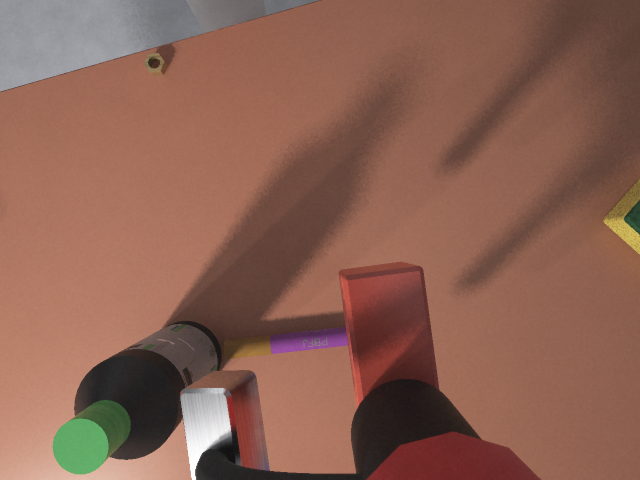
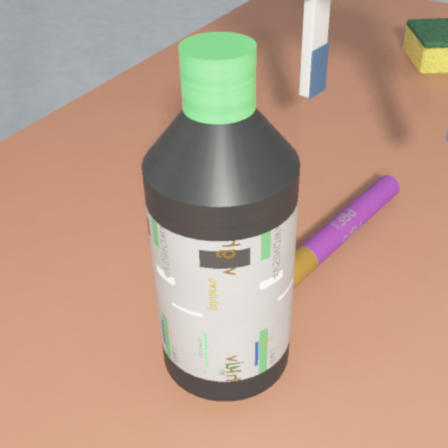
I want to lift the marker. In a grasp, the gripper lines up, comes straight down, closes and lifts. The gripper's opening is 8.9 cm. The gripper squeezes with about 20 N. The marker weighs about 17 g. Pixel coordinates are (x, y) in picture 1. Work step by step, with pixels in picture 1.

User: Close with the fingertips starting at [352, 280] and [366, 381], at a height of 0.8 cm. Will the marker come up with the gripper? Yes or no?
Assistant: Way in: clear.
The fingers overlap it by 0.8 cm from their tips.
Width at the pads: 1.5 cm
Once gripped, the pads press on it about 5° from head-on.
Weight: about 17 g
Center of mass: [305, 340], 4.8 cm horizontally from the middle of where it's gripped
The pads can hold that.
Answer: Yes
